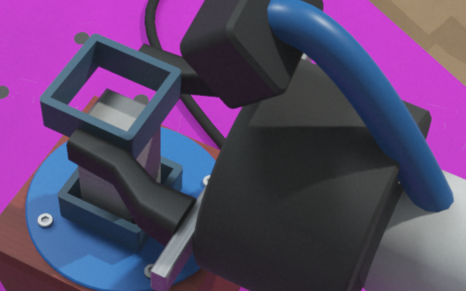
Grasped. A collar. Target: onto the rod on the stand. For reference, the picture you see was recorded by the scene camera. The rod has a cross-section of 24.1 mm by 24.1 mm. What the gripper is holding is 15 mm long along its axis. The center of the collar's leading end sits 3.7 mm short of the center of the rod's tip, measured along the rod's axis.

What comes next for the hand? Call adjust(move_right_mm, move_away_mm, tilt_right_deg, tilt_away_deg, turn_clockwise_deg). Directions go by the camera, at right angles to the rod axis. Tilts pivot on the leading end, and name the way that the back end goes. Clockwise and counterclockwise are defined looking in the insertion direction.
adjust(1.5, -0.6, 0, 0, 0)
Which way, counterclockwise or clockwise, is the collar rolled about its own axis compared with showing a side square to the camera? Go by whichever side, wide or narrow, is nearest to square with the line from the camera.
Clockwise
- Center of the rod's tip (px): (117, 117)
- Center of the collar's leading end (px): (113, 110)
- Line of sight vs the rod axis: 38.8°
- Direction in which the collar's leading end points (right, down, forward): [-0.08, 0.59, 0.80]
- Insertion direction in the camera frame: [-0.08, 0.59, 0.80]
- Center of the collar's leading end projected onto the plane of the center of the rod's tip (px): (113, 116)
